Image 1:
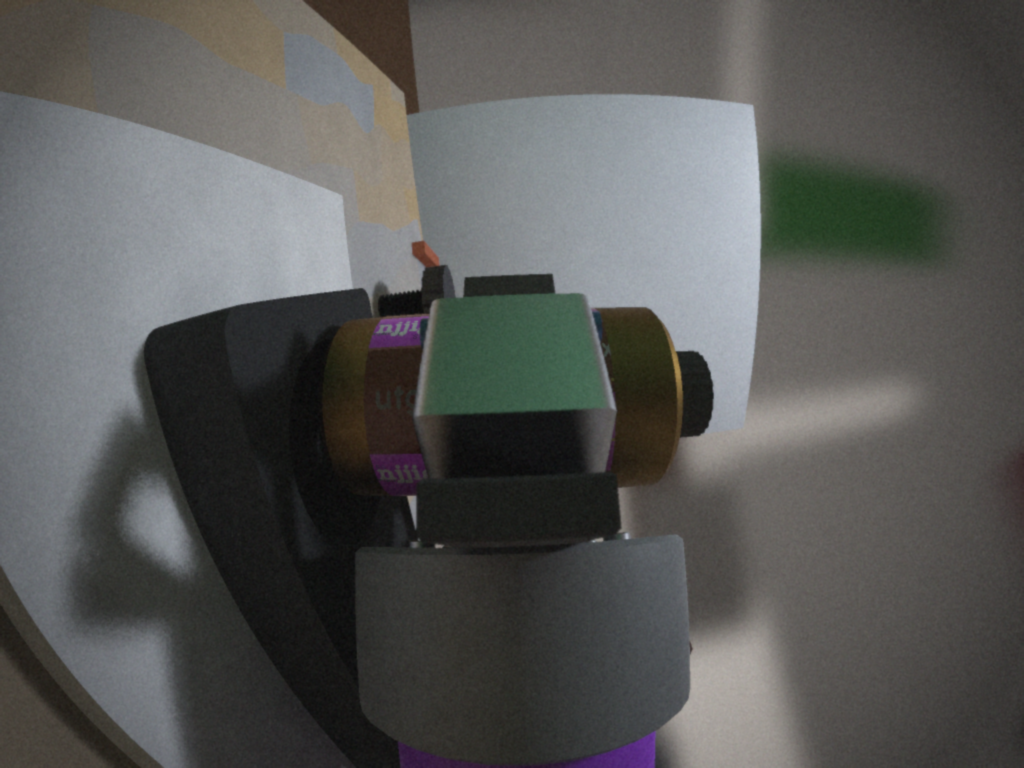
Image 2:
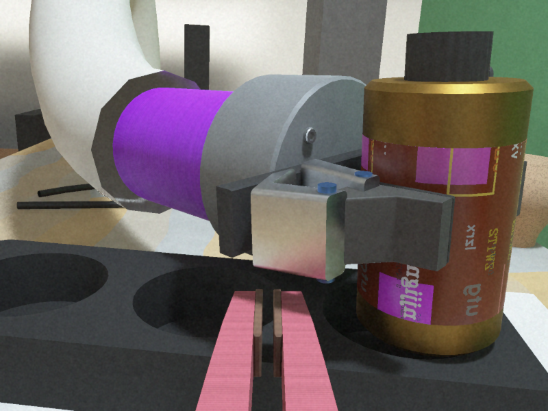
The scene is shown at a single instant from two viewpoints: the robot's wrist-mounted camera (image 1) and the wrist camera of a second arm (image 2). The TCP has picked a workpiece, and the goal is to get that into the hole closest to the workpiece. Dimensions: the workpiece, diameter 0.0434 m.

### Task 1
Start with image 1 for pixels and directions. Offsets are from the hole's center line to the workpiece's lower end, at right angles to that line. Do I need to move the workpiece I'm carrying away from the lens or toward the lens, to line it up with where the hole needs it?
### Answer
I need to move it toward the lens.
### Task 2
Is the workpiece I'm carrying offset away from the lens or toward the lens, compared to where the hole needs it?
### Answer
It's offset away from the lens.
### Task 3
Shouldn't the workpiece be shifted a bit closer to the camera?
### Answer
Yes
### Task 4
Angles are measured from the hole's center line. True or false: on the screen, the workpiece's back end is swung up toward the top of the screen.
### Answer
False
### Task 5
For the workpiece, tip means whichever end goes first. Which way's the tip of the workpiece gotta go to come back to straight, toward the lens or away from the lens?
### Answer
Away
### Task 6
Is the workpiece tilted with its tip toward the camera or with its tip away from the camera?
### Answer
It's tilted 3° with its tip toward the camera.
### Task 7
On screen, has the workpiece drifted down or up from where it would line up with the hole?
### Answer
Up
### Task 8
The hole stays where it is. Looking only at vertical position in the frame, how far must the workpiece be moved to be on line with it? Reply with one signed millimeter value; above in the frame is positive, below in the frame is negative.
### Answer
-8.3 mm
